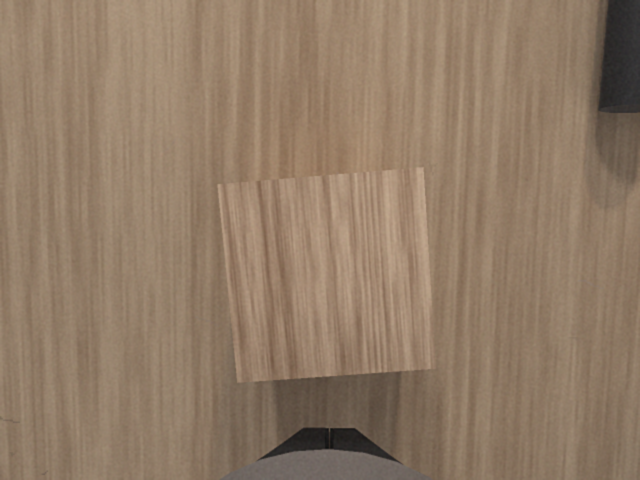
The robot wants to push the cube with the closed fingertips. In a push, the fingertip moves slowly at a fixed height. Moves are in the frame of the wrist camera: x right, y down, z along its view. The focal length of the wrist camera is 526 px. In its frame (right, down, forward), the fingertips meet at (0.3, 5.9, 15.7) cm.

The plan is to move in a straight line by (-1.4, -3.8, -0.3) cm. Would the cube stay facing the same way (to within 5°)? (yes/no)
no

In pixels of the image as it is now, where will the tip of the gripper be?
(281, 312)

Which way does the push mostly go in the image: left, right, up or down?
up

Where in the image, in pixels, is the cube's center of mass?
(328, 263)

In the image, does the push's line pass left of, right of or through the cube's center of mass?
Left of it
